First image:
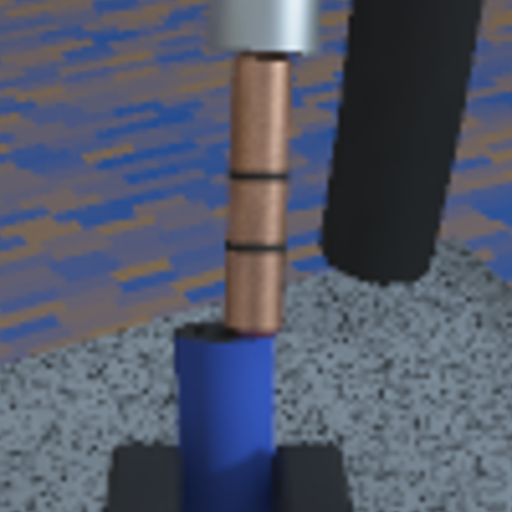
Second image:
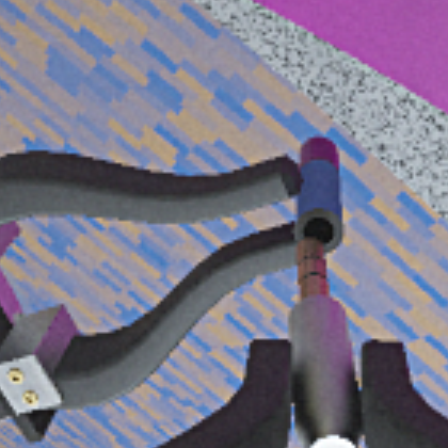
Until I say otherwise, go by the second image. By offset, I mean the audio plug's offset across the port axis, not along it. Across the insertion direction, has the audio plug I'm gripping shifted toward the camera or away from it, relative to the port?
It has shifted away from the camera.
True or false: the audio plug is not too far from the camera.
False
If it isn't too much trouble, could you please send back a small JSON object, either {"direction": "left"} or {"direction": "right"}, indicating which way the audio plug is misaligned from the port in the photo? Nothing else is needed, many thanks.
{"direction": "left"}
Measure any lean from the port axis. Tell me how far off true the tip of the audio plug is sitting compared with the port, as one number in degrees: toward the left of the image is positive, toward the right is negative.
4°
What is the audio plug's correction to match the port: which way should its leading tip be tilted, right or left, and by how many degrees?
Right, 4 degrees
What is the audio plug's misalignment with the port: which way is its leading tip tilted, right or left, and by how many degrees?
Left, 4 degrees
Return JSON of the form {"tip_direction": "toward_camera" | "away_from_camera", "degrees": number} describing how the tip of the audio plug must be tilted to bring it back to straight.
{"tip_direction": "away_from_camera", "degrees": 2}
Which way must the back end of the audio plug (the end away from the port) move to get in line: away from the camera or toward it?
Toward it
